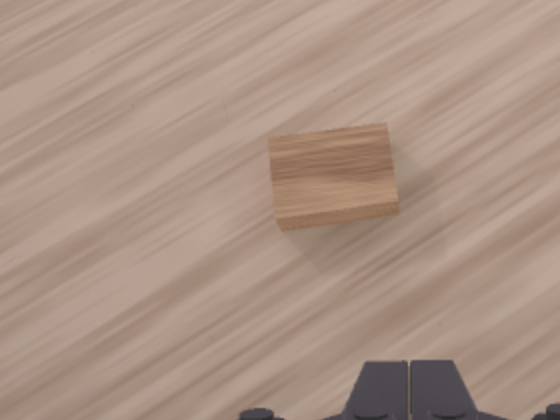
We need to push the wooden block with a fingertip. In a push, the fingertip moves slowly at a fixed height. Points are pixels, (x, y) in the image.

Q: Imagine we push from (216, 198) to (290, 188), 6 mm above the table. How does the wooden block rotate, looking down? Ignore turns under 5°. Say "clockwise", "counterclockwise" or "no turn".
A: no turn
